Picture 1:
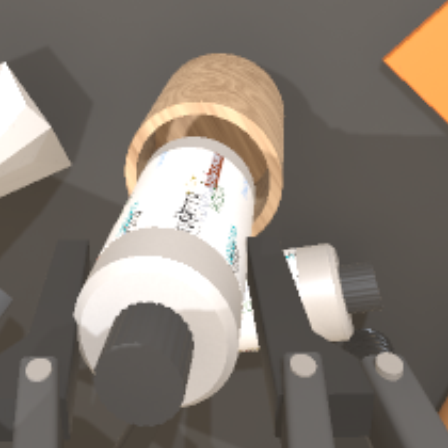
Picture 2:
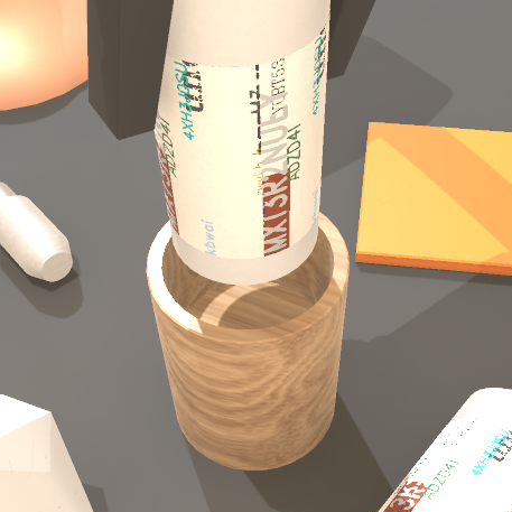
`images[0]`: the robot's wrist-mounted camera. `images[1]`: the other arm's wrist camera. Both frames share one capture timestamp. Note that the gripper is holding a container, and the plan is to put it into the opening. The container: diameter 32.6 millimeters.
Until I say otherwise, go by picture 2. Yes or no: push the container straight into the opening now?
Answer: Yes. It's lined up and straight, so push it straight in.
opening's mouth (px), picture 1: [201, 178]
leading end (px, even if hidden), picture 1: [198, 188]
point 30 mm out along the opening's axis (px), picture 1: [187, 227]
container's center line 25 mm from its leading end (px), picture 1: [185, 230]
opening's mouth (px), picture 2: [247, 260]
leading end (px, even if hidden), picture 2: [245, 235]
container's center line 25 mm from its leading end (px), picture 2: [240, 145]
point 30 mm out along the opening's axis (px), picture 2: [242, 159]
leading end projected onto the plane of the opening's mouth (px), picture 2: [246, 259]
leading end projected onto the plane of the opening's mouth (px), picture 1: [201, 176]

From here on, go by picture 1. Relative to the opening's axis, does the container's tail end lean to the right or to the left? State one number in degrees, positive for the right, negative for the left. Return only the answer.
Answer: 0
